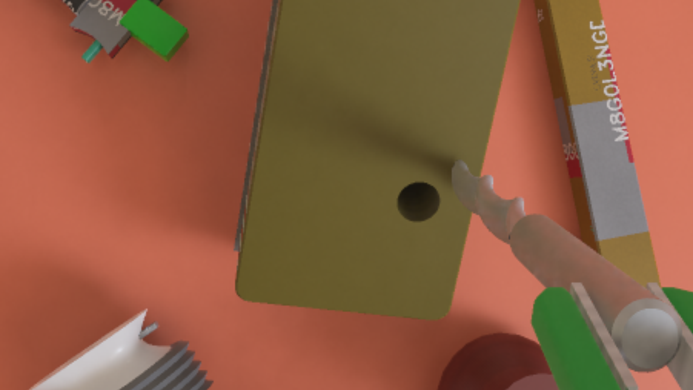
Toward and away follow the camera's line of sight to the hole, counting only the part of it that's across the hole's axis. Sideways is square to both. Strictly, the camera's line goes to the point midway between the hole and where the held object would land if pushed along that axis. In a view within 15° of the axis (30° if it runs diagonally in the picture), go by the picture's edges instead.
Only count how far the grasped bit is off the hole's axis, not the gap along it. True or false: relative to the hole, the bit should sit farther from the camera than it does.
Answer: True

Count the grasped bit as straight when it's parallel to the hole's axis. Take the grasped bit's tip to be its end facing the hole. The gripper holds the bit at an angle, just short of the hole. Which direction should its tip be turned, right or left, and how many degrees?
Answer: Right, 6 degrees

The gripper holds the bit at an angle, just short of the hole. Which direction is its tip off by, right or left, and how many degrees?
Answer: Left, 6 degrees

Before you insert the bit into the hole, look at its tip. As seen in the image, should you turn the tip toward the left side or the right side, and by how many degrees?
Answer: The right side, 6 degrees

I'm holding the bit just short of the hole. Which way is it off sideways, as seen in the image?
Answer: Right.

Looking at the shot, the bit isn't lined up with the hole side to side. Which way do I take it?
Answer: Left

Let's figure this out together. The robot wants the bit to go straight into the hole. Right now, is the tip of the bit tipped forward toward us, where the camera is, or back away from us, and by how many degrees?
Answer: Back away from us, 12 degrees.

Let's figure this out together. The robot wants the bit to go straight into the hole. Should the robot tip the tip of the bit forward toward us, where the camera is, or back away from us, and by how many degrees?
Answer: Forward toward us, 12 degrees.
